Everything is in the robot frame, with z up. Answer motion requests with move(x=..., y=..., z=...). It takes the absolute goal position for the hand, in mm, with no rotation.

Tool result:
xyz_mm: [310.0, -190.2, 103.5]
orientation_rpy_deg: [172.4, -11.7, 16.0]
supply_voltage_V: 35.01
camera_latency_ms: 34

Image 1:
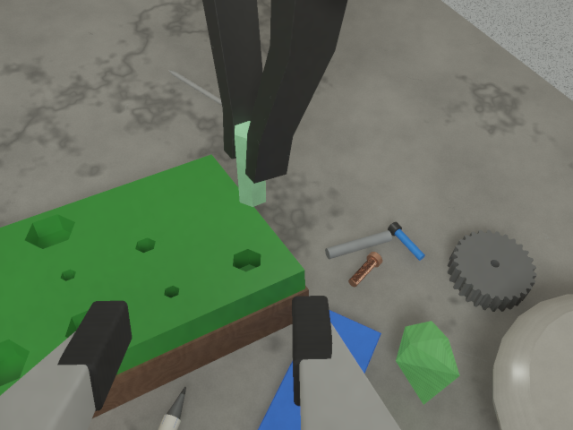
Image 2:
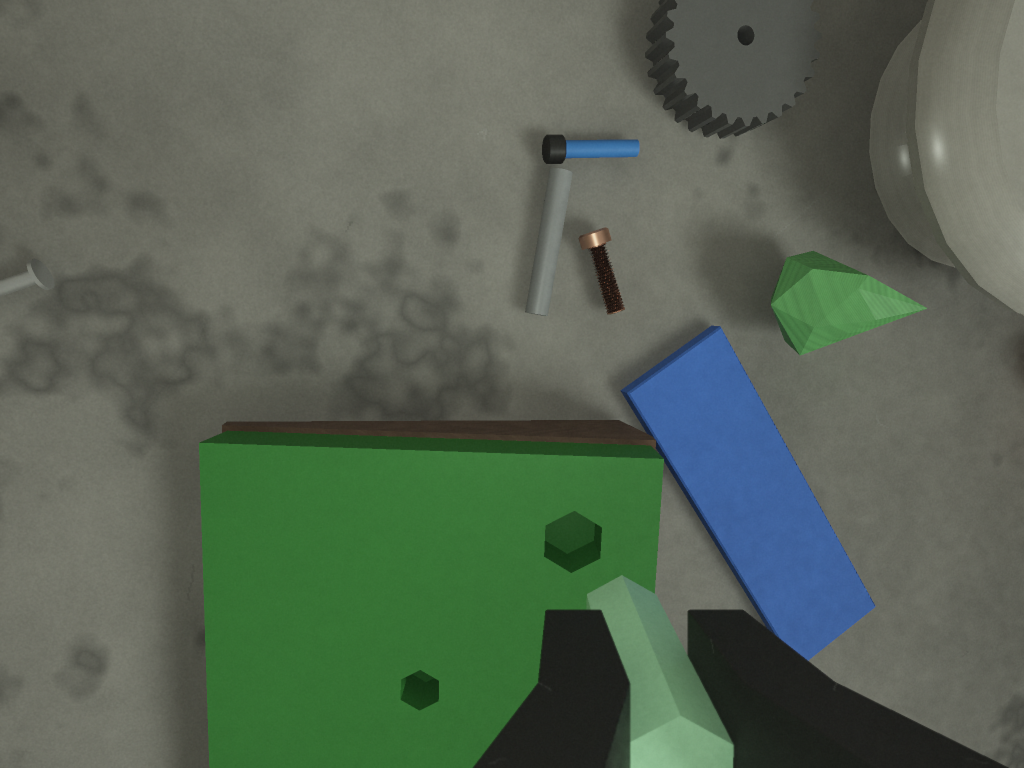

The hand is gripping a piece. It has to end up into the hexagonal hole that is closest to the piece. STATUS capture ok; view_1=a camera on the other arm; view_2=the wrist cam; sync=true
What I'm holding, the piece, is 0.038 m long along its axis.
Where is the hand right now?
[310.0, -190.2, 103.5]

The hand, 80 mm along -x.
move(x=230.0, y=-190.2, z=103.5)

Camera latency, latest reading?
34 ms
